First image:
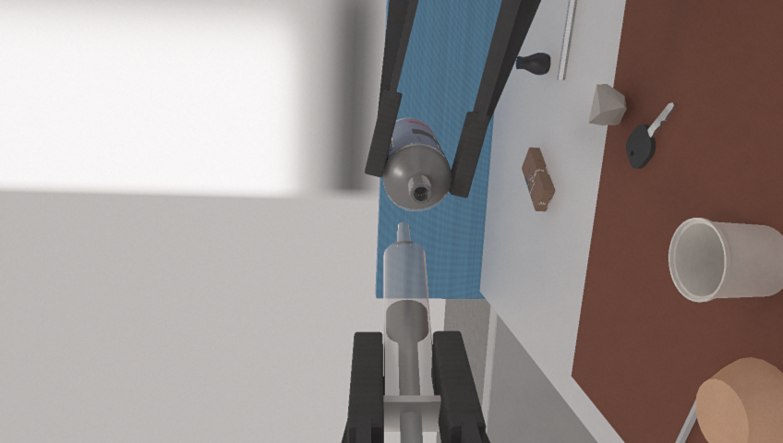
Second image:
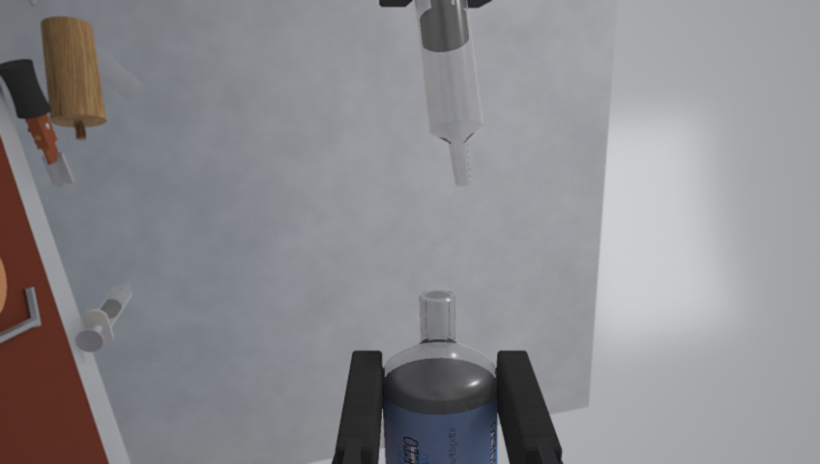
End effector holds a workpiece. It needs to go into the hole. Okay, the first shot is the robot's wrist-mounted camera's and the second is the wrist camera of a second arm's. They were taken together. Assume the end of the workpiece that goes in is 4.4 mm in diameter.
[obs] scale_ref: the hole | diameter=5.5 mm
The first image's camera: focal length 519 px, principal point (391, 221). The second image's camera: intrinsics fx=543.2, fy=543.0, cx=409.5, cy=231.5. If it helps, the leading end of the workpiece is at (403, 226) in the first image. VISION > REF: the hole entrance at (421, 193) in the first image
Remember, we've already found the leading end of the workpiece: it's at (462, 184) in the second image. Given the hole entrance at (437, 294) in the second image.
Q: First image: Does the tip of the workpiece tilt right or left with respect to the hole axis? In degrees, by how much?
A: Right, 5°

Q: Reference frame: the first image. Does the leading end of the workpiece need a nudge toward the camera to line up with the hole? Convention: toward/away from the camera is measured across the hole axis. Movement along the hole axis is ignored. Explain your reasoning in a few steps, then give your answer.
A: The first image: tip at (403, 226), hole at (421, 193)
The second image: tip at (462, 184), hole at (437, 294)
Let g be the gap along the axis, d the offset away from the first image's camera, and s the offset to the right in the first image
s ≈ -8.0 mm
In the first image it looks 8.5 mm out along the axis: 0.32 g + 0.95 d + 0.06 s = 8.5
In the second image it looks 25.0 mm out along the axis: 0.94 g + 0.29 d - 0.15 s = 25.0
Solving: g = 25.0 mm, d = 1.0 mm
Final answer: Yes

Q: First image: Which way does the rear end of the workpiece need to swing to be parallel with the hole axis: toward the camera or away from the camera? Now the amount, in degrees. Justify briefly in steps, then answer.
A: Tip at (403, 226)
50 mm back along its center line: (408, 360)
If it were straight, that would be at (413, 304)
The difference has a component of 61.7 px away from the camera
At about 3.58 px/mm, that's 61.7 / 3.58 = 17.2 mm
Its rear end leans asin(17.2 / 50) = 20° that way, so its tip points toward the camera
Final answer: Toward, 20°
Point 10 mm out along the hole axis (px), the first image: (423, 202)
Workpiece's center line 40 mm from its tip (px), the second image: (443, 21)
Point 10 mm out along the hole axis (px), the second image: (436, 253)
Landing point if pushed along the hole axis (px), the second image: (464, 287)
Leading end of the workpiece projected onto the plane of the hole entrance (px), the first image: (400, 201)
